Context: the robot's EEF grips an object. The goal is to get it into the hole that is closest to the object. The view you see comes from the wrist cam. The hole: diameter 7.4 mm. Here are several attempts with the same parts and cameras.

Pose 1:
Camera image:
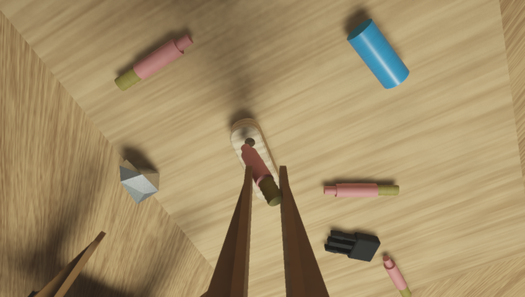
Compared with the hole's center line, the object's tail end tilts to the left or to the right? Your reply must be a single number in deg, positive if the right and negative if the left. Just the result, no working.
19

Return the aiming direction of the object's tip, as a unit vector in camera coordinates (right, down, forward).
[-0.33, -0.48, 0.81]

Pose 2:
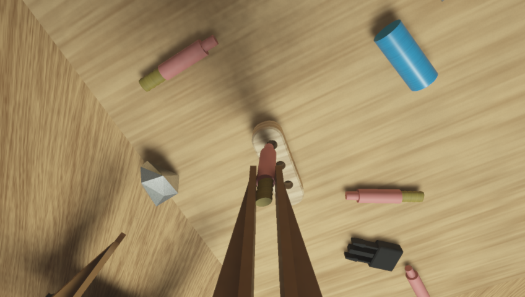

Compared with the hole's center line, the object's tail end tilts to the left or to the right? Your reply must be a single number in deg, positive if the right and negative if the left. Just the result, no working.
-2

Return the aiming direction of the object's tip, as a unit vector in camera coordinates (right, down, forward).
[0.06, -0.49, 0.87]
